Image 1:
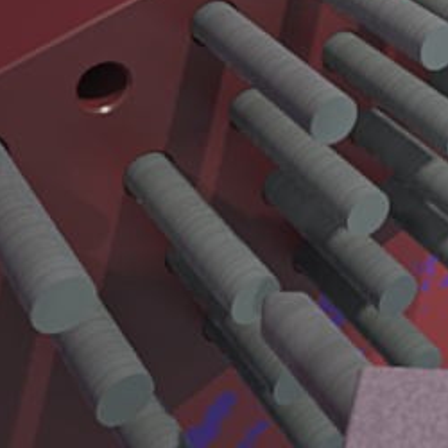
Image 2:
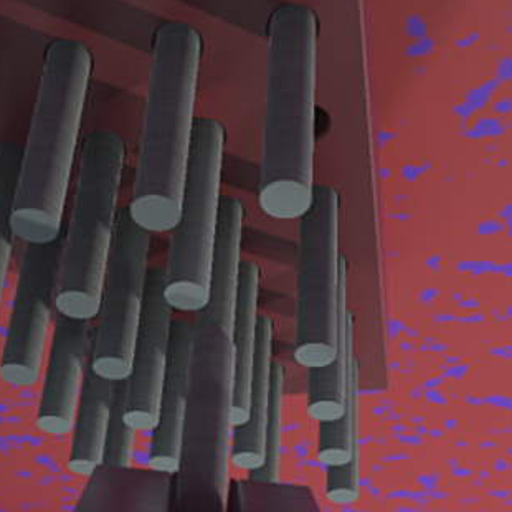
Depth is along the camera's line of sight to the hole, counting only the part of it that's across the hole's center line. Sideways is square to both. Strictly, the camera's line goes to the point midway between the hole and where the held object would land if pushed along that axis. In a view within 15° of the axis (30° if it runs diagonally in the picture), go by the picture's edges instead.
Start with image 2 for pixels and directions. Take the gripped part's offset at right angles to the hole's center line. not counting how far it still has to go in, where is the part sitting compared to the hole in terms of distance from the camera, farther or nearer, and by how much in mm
farther, 2.9 mm

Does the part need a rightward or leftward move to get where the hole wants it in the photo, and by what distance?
Rightward, 12.0 mm

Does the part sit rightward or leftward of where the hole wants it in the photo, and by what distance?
Leftward, 12.0 mm

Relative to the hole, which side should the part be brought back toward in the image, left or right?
Right
